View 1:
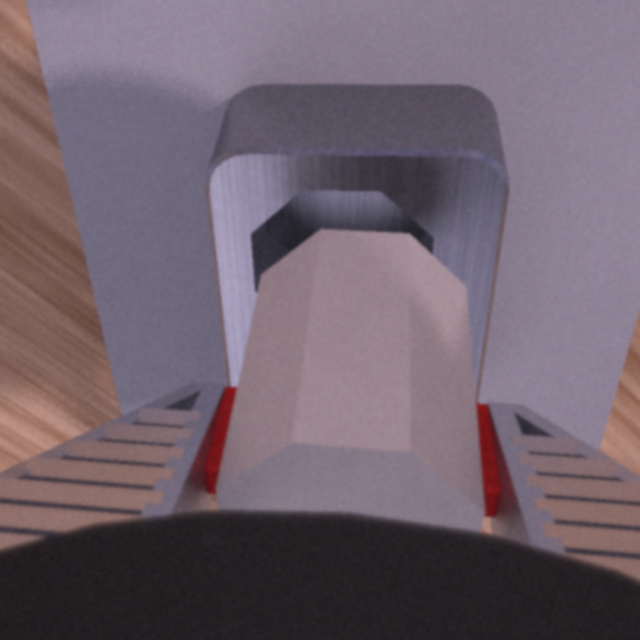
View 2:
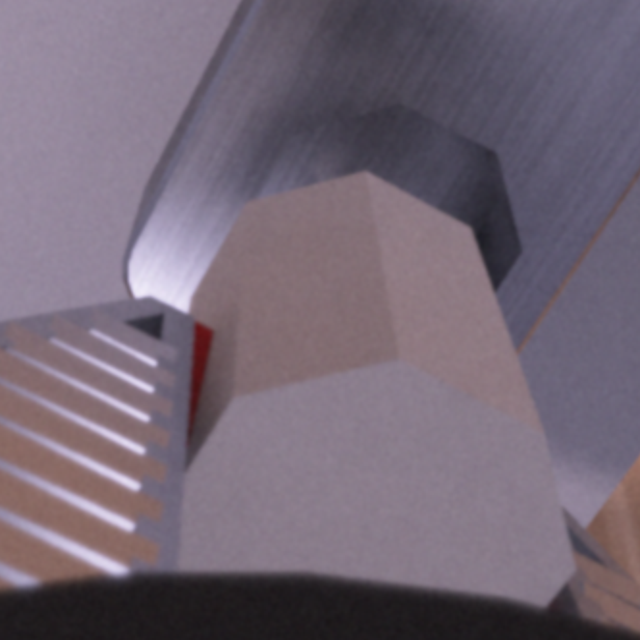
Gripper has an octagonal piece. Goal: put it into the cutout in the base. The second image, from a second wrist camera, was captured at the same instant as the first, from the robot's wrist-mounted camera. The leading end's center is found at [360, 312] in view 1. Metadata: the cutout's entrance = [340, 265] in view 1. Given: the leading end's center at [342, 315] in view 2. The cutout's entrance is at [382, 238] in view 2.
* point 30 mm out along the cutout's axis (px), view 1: [329, 412]
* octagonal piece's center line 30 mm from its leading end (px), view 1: [349, 487]
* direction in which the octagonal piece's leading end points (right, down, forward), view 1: [0.14, -0.62, 0.77]
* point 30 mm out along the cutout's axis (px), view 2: [408, 369]
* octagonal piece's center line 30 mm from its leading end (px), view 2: [360, 495]
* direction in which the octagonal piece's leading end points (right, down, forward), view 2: [0.06, -0.39, 0.92]
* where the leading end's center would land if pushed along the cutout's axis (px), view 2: [336, 255]
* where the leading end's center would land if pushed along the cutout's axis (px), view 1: [363, 246]

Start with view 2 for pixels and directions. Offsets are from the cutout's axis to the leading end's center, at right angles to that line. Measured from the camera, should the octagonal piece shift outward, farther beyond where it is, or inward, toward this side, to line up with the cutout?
Inward

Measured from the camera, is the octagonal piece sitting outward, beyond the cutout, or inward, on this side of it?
Outward

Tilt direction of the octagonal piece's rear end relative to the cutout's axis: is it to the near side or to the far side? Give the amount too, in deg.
far side, 1°

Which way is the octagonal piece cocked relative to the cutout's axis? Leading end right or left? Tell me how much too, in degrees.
0°

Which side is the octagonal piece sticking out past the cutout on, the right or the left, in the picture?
left

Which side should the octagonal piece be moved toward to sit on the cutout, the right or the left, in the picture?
right
